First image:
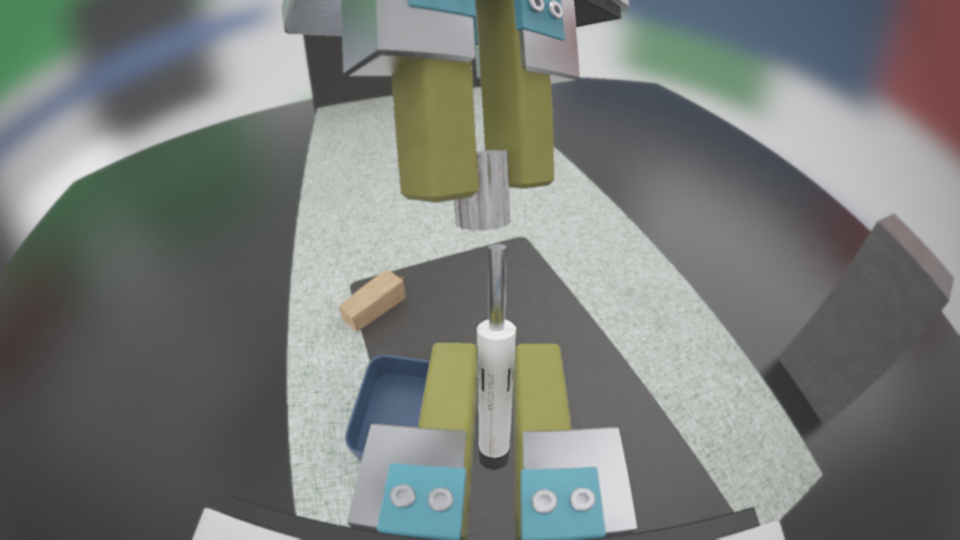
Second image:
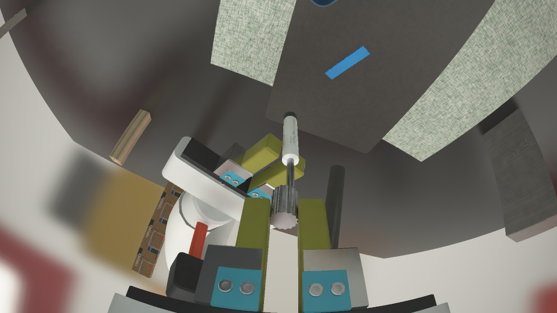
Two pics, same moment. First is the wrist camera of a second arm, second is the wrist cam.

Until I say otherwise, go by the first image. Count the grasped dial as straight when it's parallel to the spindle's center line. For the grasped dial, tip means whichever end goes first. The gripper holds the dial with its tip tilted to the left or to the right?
The tip is tilted to the right.

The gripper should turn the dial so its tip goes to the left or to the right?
So the tip goes to the left.

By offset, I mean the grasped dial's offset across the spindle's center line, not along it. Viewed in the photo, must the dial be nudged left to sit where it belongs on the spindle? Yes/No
No

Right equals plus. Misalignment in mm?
-3.8 mm

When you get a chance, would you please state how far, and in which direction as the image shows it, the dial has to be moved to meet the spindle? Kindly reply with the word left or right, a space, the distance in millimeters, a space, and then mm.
right 3.8 mm
